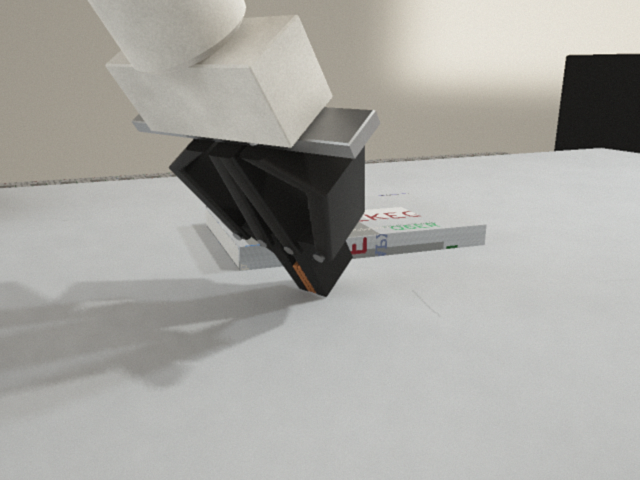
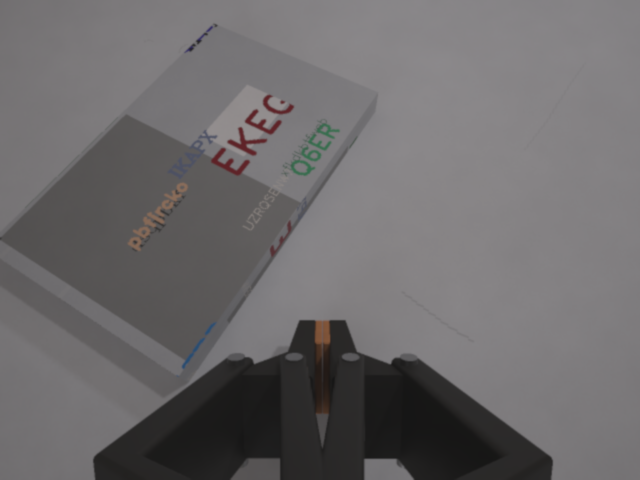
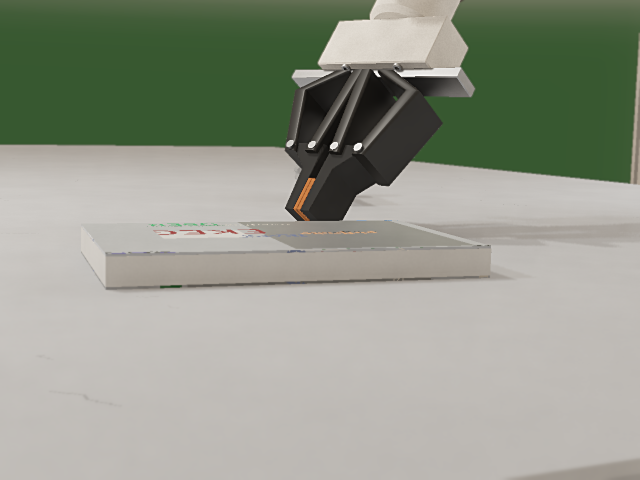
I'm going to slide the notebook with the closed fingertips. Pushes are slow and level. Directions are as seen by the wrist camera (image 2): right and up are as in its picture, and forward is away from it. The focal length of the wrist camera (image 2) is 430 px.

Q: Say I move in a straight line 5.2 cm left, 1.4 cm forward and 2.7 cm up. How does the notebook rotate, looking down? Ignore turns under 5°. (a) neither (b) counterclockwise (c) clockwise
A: c

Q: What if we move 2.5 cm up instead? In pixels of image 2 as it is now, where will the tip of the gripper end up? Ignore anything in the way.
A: (322, 280)
